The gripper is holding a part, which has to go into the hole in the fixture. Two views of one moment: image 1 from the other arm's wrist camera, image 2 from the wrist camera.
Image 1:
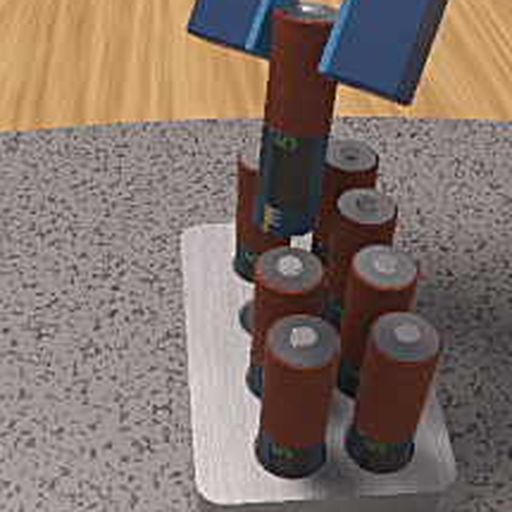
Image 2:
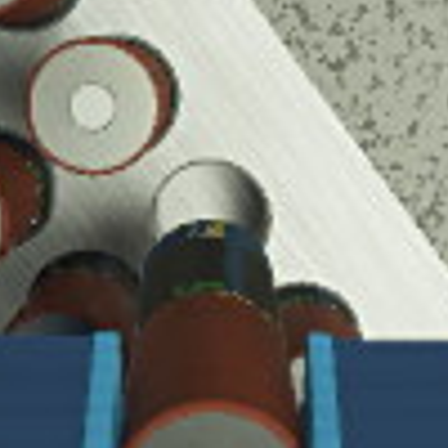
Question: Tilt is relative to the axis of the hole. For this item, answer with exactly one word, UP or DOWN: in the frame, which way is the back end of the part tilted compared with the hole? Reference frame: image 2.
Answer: DOWN
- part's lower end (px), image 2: (207, 281)
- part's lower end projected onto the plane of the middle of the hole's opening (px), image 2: (208, 244)
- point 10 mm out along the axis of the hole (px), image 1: (272, 288)
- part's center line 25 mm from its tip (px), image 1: (297, 122)
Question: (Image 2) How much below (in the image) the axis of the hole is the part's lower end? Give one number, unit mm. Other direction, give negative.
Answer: 3.1
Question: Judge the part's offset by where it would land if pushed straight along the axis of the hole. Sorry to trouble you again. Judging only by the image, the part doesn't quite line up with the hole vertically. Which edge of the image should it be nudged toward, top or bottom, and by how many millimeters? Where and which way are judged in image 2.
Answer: Top, 3.1 mm
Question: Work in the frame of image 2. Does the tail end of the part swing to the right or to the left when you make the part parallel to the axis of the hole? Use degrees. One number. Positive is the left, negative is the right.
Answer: 1
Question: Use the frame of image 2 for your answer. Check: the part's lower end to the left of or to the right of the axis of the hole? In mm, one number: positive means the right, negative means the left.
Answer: -0.2
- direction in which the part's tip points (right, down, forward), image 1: [-0.05, 0.68, 0.73]
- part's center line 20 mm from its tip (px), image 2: (209, 347)
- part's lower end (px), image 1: (284, 221)
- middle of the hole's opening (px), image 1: (270, 317)
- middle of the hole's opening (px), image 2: (210, 220)
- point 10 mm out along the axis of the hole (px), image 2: (210, 230)
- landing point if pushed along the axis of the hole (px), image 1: (277, 310)
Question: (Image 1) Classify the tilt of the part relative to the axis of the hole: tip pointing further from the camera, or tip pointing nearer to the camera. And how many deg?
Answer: 7° nearer
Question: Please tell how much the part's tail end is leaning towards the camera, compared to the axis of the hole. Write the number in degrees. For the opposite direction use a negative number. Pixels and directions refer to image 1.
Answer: -7
